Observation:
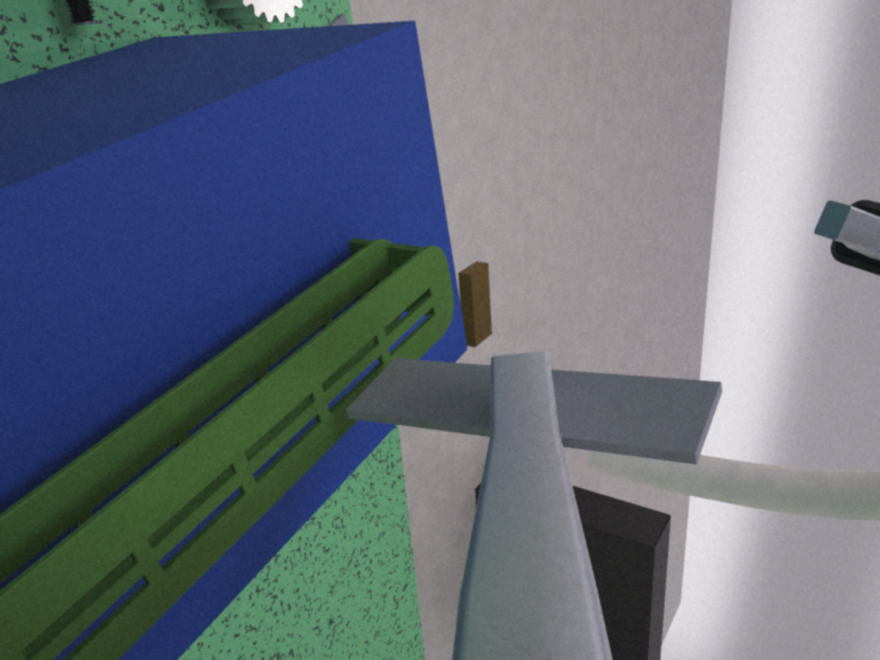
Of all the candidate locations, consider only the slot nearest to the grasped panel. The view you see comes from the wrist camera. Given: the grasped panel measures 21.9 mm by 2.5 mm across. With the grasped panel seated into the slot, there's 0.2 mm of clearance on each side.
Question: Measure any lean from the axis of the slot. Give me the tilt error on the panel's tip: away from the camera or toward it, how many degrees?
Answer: Away from the camera, 3°
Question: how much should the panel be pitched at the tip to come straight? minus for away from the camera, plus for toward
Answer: +3°
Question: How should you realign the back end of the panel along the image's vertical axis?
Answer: Tilt it down
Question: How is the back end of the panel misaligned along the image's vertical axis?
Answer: Tilted up
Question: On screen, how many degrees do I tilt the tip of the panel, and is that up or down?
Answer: 7°, up
